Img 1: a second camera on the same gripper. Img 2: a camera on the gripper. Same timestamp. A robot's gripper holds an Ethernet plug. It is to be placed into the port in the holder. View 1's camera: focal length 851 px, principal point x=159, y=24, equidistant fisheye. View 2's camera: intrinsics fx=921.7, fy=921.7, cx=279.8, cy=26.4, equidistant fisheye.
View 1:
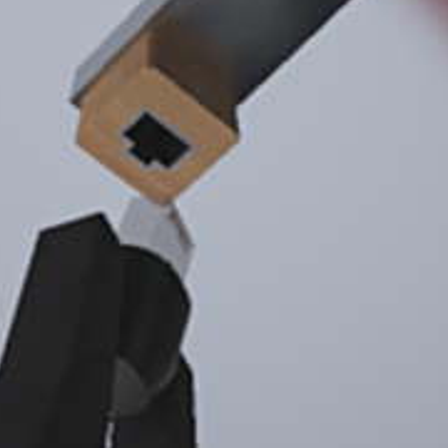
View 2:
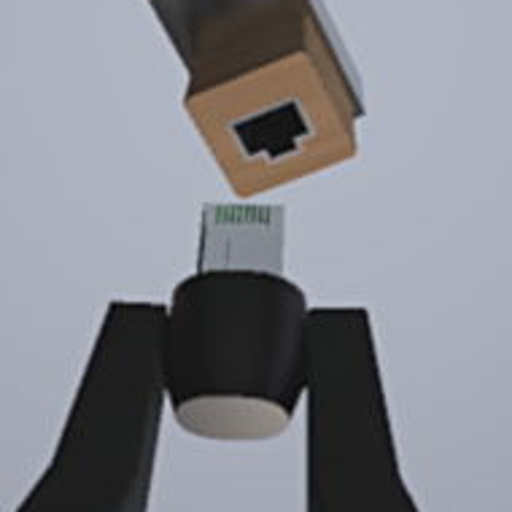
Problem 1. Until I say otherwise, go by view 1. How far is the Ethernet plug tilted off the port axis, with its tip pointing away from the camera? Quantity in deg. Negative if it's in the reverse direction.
-6
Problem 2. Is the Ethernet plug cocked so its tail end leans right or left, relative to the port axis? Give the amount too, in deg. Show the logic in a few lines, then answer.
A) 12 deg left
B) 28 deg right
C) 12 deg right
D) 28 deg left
Tip at x=163, y=222
20 mm back along its center line: x=131, y=311
If it were straight, that would be at x=161, y=305
The difference has a component of 30.7 px left
At about 7.07 px/mm, that's 30.7 / 7.07 = 4.3 mm
Its tail end leans asin(4.3 / 20) = 12° that way, so its tip points right
So: A
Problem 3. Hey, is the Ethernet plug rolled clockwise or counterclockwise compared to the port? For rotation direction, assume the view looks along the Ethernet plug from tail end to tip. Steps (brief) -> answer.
Across its tip, its midline runs from x=139, y=226 to x=188, y=217
Matched to the port, that would run from x=146, y=234 to x=181, y=209
So it's rolled about 26° clockwise
So: clockwise
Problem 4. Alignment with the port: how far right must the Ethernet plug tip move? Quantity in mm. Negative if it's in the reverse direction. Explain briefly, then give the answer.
Tip at x=163, y=222, port at x=157, y=140
Gap along the axis ≈ 32.1 mm
Pushed straight in, it lands at x=165, y=123
Its miss has a component of 8.2 px right
Scale that way ≈ 5.17 px/mm
Offset = 8.2 / 5.17 = 1.6 mm
So: -1.6
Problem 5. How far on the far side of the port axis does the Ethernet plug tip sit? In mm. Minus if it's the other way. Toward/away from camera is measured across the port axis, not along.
-4.0
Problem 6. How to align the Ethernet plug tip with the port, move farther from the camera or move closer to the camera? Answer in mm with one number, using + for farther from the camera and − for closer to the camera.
4.0
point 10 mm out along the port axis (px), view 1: x=156, y=168
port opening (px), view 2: x=270, y=128
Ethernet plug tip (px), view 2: x=244, y=217
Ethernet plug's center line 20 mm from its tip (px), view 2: x=237, y=330
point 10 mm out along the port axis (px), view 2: x=269, y=158
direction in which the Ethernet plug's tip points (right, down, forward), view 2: [0.02, -0.60, 0.80]
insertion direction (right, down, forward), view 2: [0.02, -0.39, 0.92]
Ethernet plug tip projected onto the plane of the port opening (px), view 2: x=253, y=113
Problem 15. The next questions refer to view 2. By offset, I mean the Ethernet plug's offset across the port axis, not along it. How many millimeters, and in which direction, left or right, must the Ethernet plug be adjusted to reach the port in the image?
3.2 mm, right
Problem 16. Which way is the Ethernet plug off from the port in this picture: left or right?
left
